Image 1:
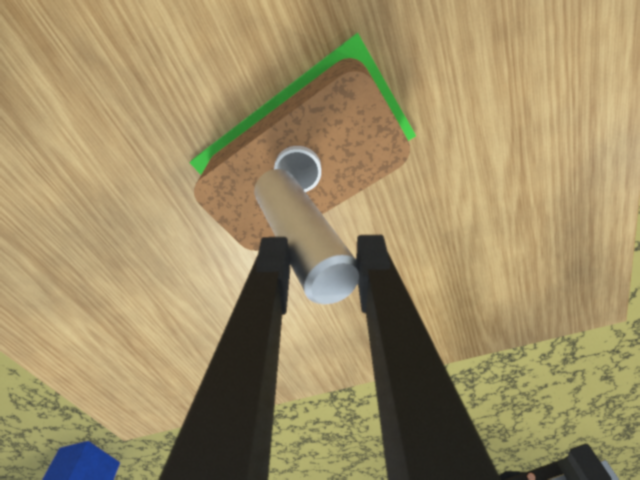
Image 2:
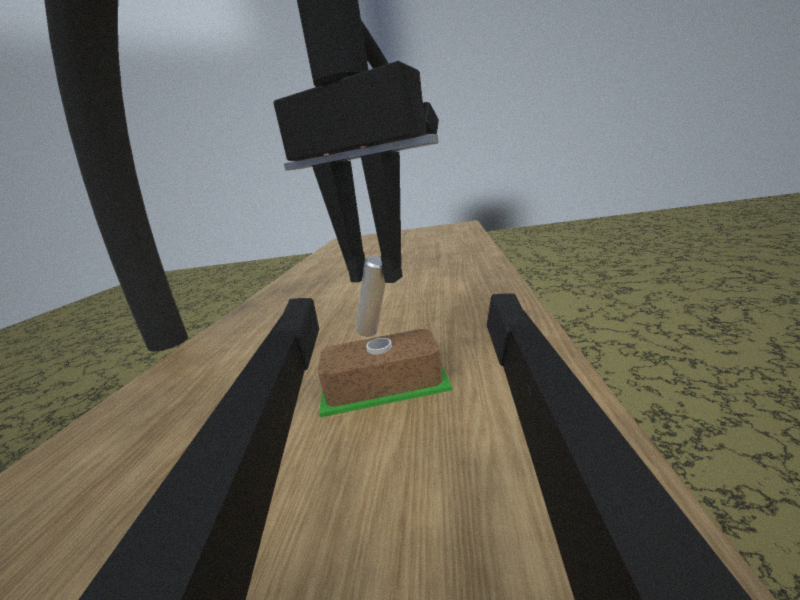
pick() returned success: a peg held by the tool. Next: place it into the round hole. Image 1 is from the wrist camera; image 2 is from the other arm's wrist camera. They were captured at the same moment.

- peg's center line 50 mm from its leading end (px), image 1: (309, 242)
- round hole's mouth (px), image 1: (297, 171)
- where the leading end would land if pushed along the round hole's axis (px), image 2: (368, 343)
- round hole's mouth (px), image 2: (378, 343)
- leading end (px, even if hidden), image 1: (274, 187)
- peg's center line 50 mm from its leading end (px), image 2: (373, 286)
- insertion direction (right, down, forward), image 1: [-0.01, -0.57, 0.82]
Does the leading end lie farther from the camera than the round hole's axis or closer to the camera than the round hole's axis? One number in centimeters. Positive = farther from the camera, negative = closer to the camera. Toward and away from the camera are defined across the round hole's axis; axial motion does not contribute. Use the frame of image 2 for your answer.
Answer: 0.5
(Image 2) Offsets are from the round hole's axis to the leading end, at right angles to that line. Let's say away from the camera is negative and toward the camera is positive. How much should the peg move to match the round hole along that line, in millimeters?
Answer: +5 mm
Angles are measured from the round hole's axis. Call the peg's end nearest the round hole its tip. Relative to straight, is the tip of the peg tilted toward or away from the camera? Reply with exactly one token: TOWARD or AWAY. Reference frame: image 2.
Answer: AWAY
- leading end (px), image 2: (365, 331)
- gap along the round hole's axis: 1.4 cm
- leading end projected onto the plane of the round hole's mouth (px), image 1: (277, 175)
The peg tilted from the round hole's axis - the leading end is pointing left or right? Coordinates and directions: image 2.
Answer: left
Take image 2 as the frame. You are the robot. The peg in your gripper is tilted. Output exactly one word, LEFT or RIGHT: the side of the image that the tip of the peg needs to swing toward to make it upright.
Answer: RIGHT
